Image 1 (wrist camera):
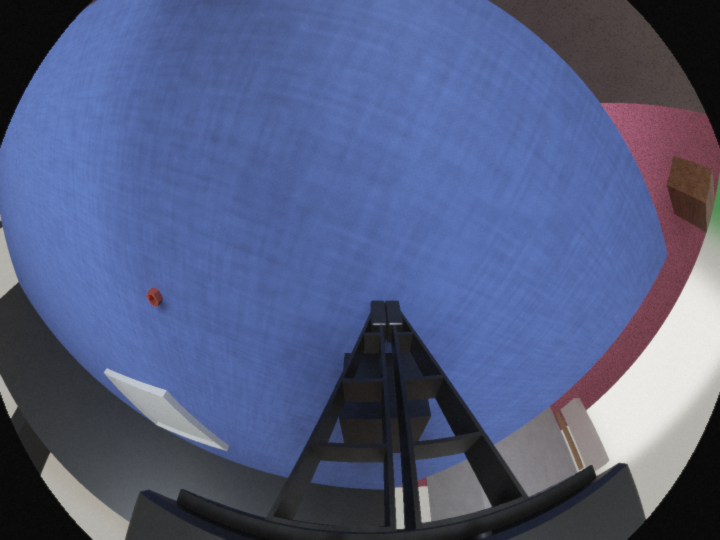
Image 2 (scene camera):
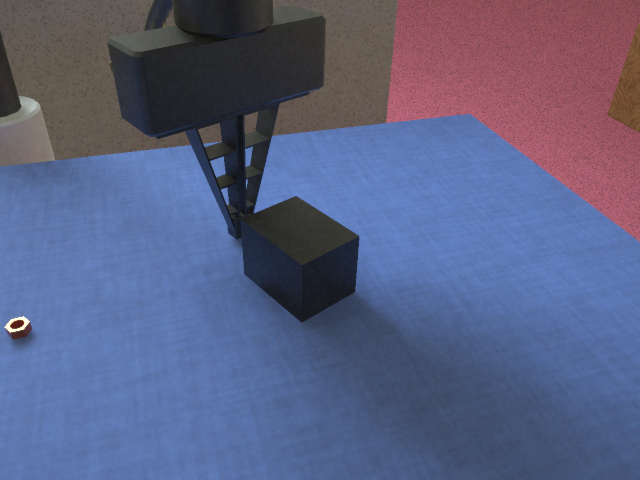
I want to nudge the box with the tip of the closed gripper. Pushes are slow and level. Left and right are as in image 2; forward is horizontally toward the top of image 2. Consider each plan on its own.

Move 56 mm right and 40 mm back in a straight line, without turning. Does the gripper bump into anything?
Yes.

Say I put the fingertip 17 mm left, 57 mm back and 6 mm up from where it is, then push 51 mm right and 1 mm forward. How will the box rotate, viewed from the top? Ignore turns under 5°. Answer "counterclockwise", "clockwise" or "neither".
clockwise

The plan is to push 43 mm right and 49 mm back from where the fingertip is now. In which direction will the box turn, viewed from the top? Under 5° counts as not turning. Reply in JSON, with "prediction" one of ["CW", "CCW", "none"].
{"prediction": "none"}

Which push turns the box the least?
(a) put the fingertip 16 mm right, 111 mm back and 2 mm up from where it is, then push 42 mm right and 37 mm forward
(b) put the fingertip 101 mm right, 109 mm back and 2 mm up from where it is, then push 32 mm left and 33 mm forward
(b)

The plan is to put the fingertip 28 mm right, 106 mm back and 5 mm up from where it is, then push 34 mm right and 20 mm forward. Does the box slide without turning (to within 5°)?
No

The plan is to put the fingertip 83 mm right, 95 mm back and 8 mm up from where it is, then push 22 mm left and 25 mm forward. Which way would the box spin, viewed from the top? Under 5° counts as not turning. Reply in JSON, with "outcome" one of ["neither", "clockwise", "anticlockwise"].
{"outcome": "neither"}

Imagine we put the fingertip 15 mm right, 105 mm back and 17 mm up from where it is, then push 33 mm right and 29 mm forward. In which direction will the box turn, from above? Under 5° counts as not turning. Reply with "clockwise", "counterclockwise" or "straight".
counterclockwise

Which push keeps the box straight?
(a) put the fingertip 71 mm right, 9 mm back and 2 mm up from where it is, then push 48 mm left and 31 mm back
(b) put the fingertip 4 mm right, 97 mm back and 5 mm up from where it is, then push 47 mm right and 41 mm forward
(b)
